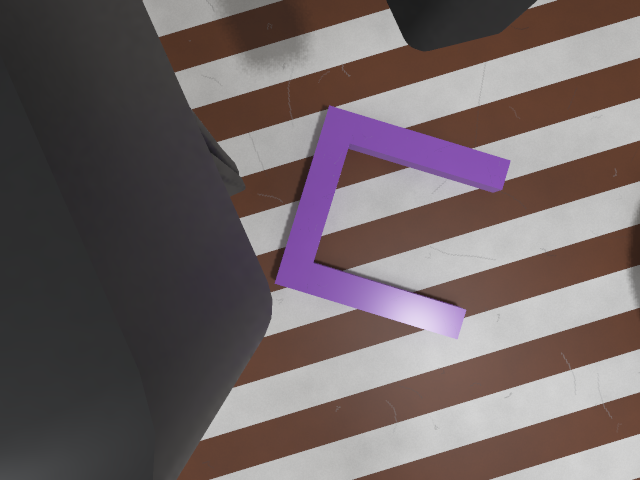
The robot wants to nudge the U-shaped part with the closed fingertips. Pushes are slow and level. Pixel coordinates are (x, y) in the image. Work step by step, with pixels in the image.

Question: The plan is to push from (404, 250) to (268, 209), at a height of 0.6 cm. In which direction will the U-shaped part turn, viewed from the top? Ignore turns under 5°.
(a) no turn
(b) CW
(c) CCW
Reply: Center of mass: (372, 216)
Looking along the push, its line passes 1.3 cm left of the center of mass.
Pushing on the left turns it clockwise.
Answer: b
